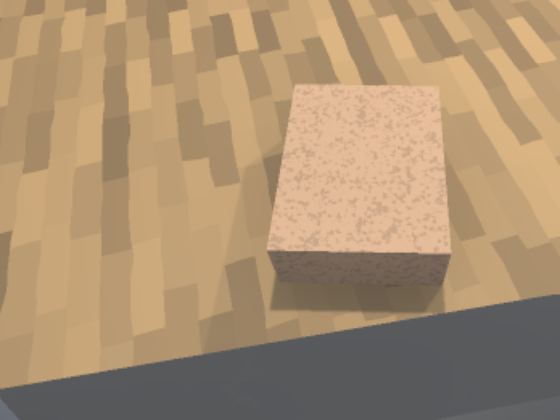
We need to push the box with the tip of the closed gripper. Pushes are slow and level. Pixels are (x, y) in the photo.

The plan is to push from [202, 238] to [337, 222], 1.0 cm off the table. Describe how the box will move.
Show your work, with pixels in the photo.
In the photo, it goes mostly right.
The center of mass is at [363, 178].
The push's line passes below the center of mass.
Pushing right, below the center of mass, turns it counterclockwise.
Answer: It slides, and turns counterclockwise by about 20° (seen from above).
